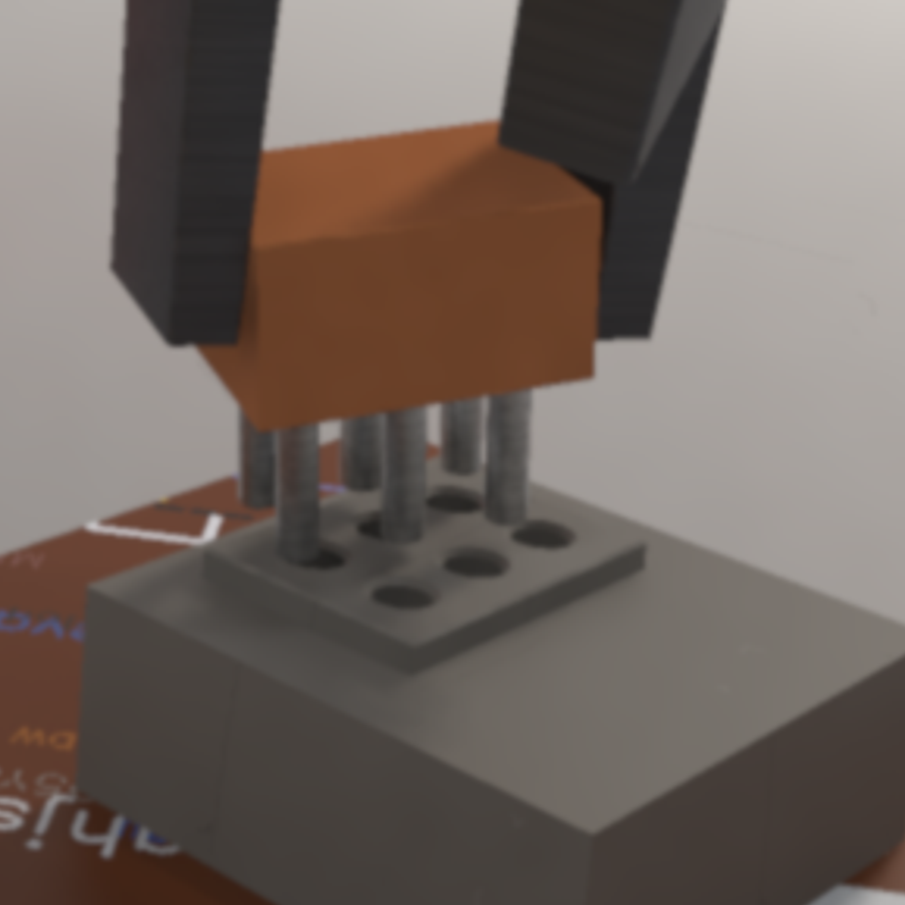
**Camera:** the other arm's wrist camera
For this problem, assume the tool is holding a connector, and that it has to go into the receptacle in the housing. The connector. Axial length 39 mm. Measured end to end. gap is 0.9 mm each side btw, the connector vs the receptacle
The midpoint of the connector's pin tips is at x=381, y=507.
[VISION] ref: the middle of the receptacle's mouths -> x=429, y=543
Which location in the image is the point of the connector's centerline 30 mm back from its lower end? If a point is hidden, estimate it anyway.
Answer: x=384, y=255
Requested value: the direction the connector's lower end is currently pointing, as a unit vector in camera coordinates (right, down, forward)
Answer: [0.03, 0.94, 0.35]
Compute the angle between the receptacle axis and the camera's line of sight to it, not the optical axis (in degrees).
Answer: 67°
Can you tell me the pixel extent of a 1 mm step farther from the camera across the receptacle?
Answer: 3.7
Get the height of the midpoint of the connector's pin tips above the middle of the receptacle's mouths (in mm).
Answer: 2 mm
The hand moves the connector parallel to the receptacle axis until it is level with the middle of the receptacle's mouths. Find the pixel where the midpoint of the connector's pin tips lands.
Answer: x=380, y=525
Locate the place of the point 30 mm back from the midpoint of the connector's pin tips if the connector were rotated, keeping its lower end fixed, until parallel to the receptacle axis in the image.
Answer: x=404, y=245
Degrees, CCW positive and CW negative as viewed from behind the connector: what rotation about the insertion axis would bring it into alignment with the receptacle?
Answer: 28°
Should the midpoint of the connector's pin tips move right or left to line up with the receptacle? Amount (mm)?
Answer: right, 5 mm
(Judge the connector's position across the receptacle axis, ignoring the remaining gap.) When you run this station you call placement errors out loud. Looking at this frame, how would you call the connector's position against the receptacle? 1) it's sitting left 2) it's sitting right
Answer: 1
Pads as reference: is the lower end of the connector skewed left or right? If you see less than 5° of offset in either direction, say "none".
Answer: right
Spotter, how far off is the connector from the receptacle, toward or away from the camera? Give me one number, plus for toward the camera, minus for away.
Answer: -3 mm
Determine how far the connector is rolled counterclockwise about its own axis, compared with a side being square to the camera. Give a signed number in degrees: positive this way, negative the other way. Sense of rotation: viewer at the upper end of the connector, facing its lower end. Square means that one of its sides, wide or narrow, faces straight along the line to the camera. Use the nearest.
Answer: 22
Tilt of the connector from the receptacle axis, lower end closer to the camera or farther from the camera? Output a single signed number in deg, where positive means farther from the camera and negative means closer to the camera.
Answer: 7
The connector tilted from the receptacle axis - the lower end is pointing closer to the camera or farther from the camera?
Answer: farther
